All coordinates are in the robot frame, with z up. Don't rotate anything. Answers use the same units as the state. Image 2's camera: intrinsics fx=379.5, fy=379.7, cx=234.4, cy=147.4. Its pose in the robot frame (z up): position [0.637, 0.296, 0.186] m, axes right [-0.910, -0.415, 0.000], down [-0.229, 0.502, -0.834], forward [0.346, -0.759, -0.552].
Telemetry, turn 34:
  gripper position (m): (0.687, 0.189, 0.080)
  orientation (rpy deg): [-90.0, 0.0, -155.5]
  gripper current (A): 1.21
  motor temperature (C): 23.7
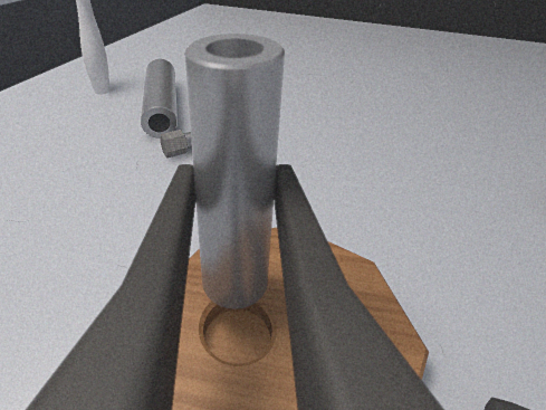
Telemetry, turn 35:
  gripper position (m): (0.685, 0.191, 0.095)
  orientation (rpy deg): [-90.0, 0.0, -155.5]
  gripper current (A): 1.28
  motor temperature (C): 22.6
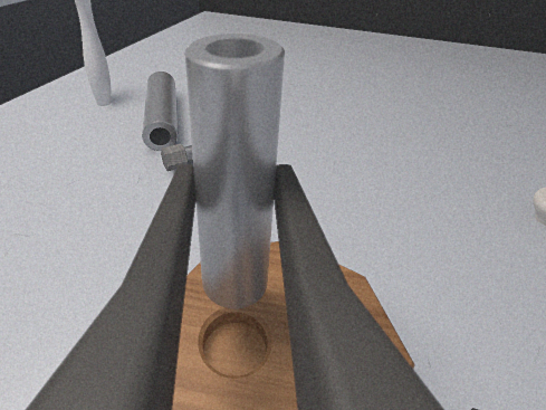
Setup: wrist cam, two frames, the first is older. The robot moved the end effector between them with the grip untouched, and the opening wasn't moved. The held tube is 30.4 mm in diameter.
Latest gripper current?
1.28 A

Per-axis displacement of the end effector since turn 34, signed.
(-0.002, 0.002, 0.015)

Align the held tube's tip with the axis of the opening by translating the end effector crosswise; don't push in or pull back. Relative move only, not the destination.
(-0.006, 0.013, 0.000)

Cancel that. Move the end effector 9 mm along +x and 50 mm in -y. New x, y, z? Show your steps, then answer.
Now at (0.685, 0.191, 0.095)
Move by (0.009, -0.050, 0.000)
x: 0.685 + 0.009 = 0.694
y: 0.191 - 0.050 = 0.141
z: 0.095 + 0.000 = 0.095
Answer: (0.694, 0.141, 0.095)
